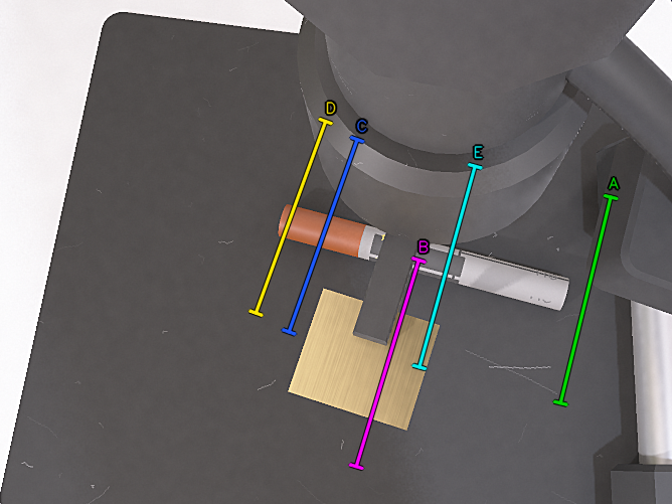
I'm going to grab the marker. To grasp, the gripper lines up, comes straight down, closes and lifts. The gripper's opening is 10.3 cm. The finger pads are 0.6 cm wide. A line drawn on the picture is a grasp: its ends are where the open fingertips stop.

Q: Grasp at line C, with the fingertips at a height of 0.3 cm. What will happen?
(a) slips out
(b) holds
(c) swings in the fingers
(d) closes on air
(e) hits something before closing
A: b
